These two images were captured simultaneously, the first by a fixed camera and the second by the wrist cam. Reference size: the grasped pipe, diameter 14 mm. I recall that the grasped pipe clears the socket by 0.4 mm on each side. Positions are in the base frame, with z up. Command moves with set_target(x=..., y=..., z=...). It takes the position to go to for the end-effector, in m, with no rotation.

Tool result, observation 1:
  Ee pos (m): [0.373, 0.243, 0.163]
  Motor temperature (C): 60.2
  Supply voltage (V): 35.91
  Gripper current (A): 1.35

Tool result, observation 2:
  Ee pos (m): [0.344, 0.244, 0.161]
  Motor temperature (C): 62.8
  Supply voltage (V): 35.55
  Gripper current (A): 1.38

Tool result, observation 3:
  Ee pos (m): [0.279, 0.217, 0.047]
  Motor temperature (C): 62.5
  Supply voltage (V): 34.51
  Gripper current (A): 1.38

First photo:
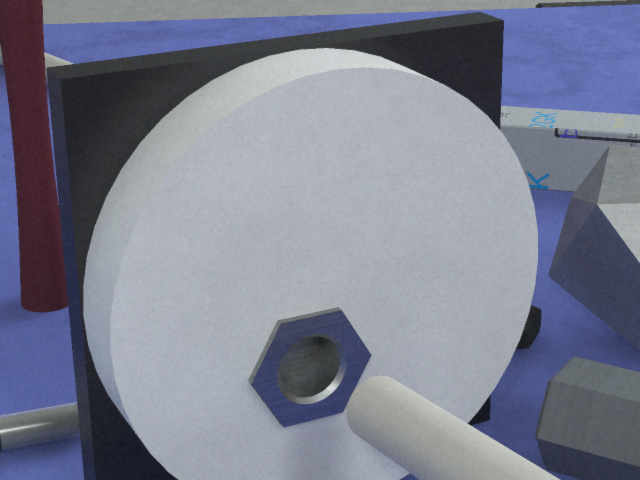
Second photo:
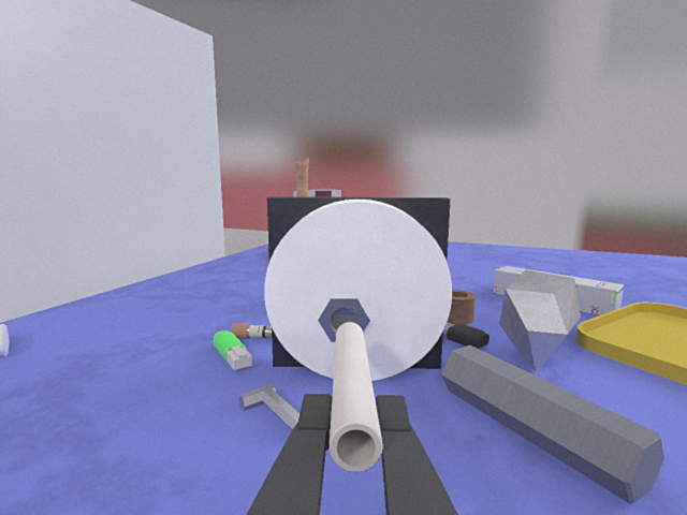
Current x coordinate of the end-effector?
0.279 m

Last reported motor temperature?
62.5 C
